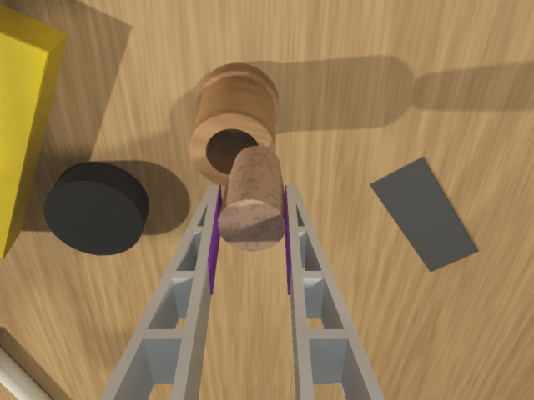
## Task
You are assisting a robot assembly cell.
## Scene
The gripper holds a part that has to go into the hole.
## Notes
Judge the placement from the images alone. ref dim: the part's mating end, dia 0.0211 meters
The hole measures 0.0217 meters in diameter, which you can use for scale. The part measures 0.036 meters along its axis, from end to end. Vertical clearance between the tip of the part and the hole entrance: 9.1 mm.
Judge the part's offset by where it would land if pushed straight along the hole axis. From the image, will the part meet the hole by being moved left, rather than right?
Yes
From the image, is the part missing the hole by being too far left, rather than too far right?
No
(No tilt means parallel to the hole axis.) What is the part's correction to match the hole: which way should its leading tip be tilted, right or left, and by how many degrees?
Left, 2 degrees
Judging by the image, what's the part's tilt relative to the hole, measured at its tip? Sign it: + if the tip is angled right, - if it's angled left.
2°
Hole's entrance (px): [232, 152]
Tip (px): [257, 165]
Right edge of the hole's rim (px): [259, 154]
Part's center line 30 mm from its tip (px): [252, 215]
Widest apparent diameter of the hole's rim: 54 px
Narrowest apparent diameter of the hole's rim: 46 px
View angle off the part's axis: 34 degrees
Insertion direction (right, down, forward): [0.00, -0.60, 0.80]
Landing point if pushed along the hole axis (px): [257, 153]
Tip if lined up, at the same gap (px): [231, 165]
